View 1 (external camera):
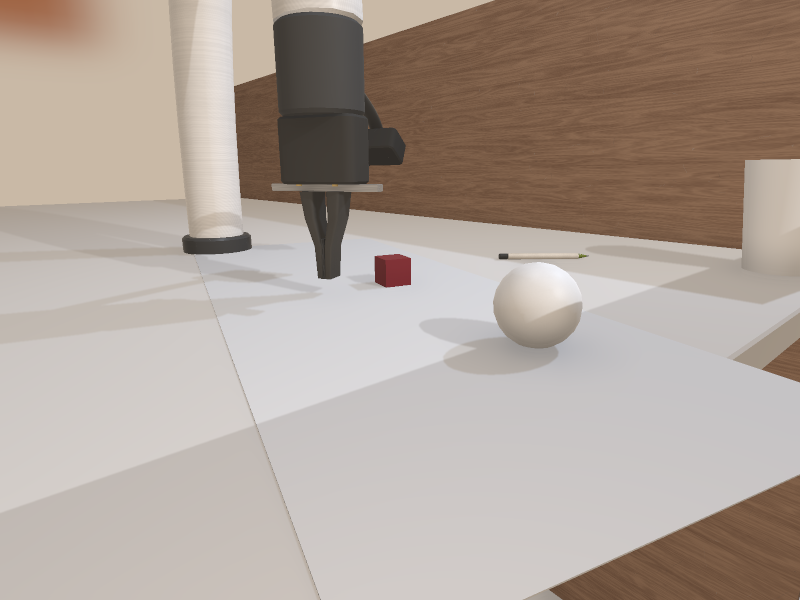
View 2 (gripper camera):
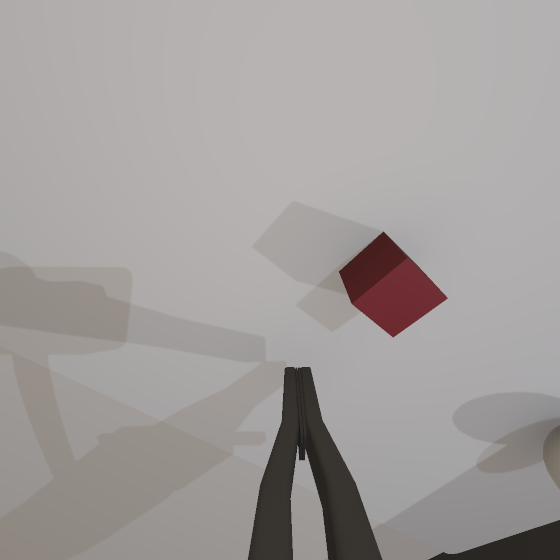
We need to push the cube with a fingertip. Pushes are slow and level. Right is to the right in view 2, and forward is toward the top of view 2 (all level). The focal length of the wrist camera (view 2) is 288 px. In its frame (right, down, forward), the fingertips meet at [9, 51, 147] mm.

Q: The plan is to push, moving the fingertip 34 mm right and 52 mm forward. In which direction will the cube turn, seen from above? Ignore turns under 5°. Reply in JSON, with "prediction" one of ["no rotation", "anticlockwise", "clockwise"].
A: {"prediction": "no rotation"}
